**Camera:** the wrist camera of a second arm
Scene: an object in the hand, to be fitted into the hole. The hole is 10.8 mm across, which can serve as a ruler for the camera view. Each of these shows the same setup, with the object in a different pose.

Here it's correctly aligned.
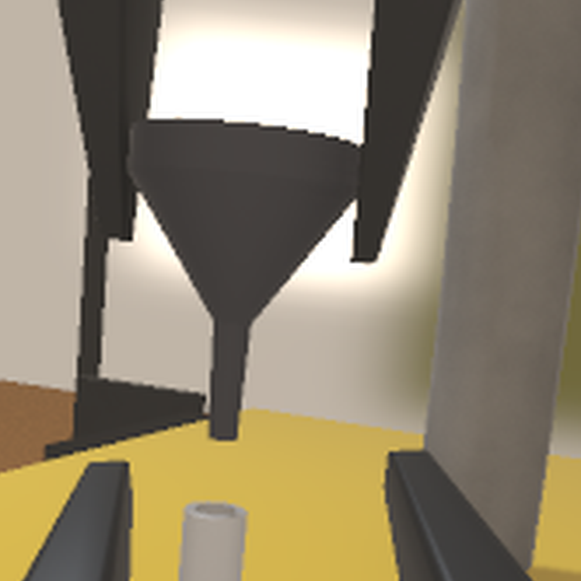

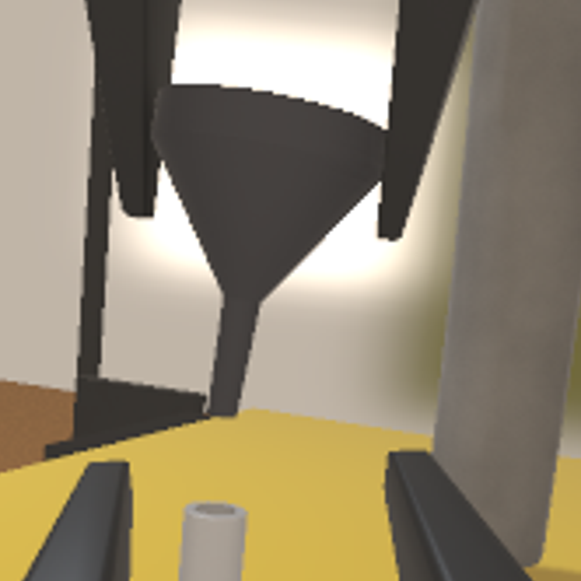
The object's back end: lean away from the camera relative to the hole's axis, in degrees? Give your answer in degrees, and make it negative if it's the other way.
1
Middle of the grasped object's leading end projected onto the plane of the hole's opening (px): [213, 510]
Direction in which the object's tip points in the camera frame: [-0.18, 0.97, 0.15]

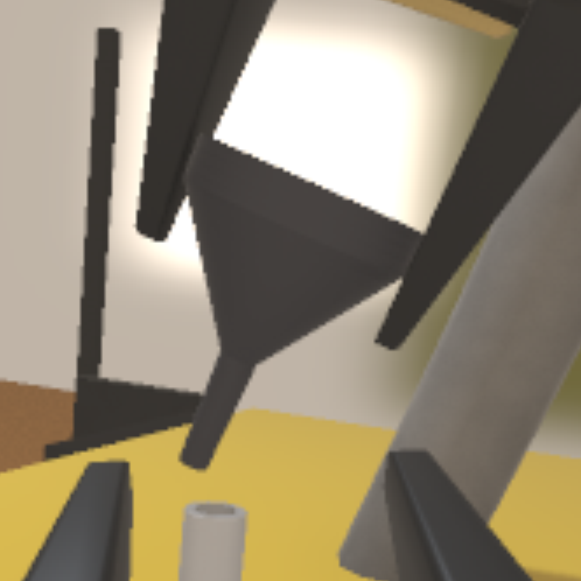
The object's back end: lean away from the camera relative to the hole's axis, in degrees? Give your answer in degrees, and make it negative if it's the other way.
-6
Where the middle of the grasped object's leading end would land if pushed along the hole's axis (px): [188, 512]
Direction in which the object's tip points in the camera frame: [-0.40, 0.88, 0.24]

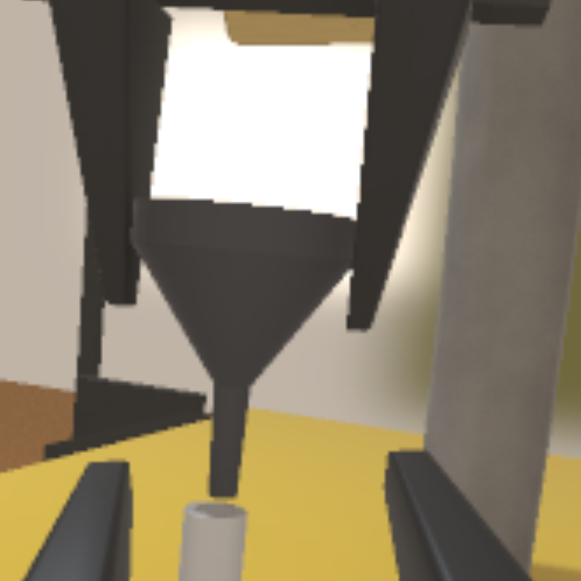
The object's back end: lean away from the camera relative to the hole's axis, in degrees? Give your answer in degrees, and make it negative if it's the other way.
0
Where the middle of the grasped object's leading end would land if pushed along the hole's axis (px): [221, 504]
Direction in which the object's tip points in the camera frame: [-0.09, 0.98, 0.18]

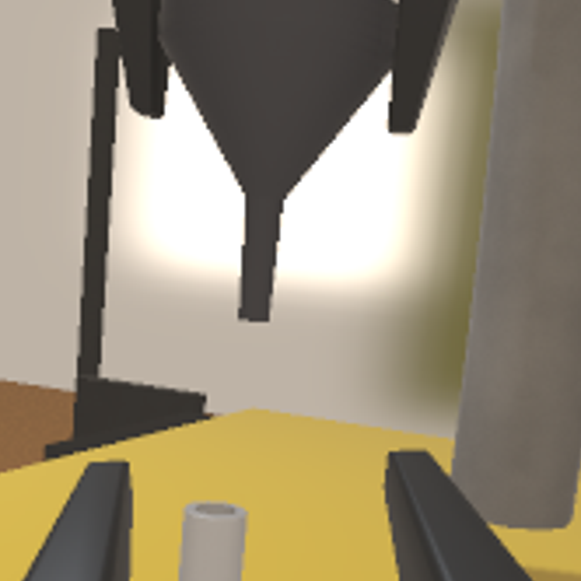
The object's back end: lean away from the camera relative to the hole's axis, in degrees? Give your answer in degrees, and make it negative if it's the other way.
0
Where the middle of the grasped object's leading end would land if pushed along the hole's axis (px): [235, 512]
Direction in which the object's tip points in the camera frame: [-0.09, 0.98, 0.18]

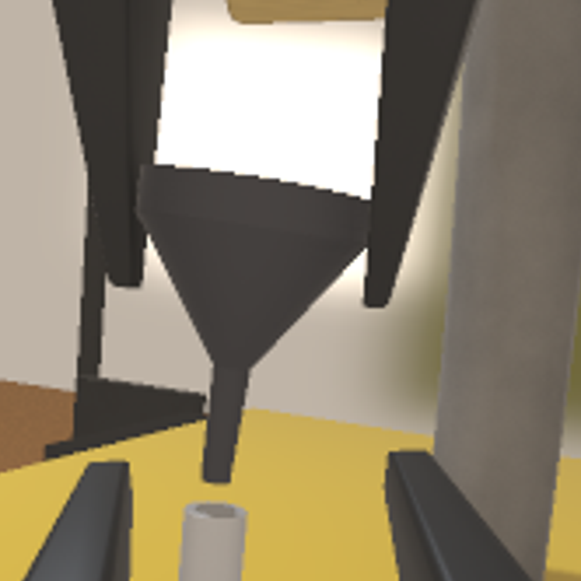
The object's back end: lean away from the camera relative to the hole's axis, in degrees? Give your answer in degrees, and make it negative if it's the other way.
-1
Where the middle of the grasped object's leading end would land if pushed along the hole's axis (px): [212, 511]
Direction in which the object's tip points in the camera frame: [-0.15, 0.97, 0.18]

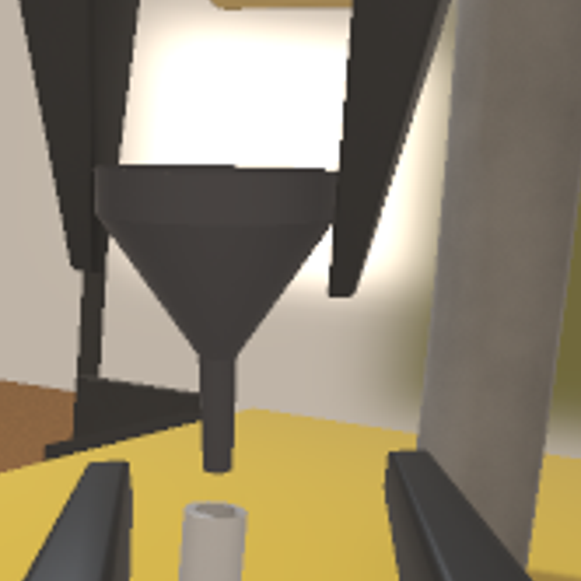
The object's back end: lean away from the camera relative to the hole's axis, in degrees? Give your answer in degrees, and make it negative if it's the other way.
-8
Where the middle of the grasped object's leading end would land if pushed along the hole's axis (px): [214, 510]
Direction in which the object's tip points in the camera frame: [-0.02, 0.95, 0.31]

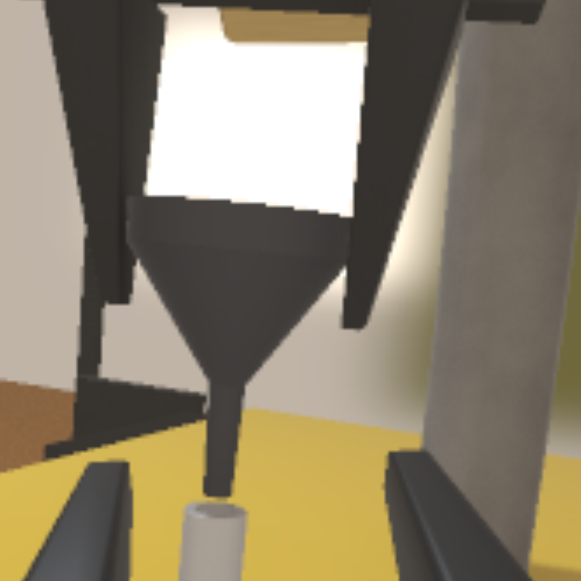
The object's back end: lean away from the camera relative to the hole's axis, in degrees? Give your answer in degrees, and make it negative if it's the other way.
0
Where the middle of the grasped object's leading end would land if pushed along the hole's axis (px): [216, 504]
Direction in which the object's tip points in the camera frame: [-0.09, 0.98, 0.18]
